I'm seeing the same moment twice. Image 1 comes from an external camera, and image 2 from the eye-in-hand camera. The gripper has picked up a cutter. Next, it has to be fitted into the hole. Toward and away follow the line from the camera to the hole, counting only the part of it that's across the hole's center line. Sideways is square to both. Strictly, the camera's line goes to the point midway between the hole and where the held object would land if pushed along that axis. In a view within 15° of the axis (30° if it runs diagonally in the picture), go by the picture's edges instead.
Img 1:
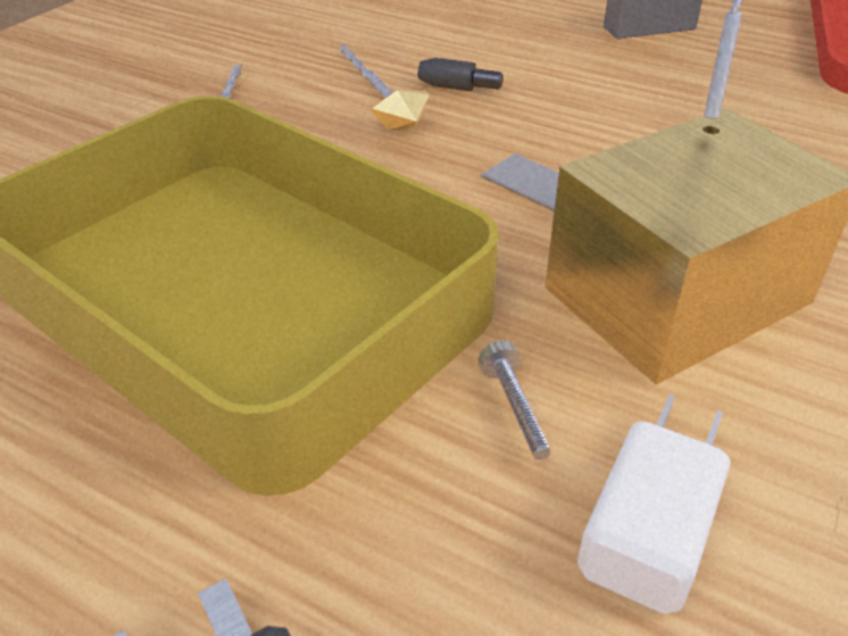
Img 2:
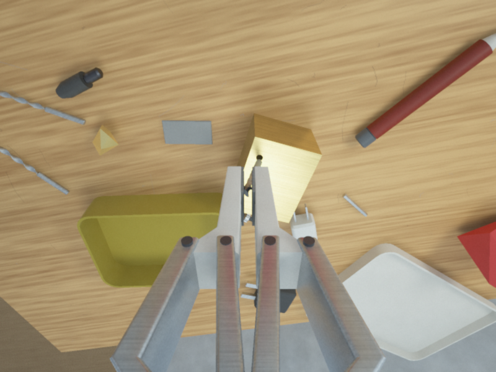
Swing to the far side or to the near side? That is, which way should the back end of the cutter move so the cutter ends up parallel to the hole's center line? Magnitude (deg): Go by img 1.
Near side, 18°
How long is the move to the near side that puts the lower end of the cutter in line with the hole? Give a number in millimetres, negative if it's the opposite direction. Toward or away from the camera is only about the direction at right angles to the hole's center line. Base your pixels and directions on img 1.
-1.0
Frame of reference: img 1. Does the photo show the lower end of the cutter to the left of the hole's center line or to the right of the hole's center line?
Left
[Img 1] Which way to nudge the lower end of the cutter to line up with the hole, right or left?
Right
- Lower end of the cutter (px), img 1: (711, 117)
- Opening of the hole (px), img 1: (711, 130)
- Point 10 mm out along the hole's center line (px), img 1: (718, 101)
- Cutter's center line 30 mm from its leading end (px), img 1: (733, 16)
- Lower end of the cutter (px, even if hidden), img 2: (259, 162)
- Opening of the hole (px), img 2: (259, 157)
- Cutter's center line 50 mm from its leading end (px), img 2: (250, 182)
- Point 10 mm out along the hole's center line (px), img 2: (259, 164)
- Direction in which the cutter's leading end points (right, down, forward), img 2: [0.13, -0.31, 0.94]
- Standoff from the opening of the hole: 4.6 mm
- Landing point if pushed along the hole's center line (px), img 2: (258, 159)
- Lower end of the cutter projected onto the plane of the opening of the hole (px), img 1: (707, 131)
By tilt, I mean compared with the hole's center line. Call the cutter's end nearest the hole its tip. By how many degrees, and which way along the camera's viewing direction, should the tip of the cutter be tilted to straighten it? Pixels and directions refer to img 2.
17° toward the camera
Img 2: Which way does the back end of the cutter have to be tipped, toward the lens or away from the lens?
Away from the lens
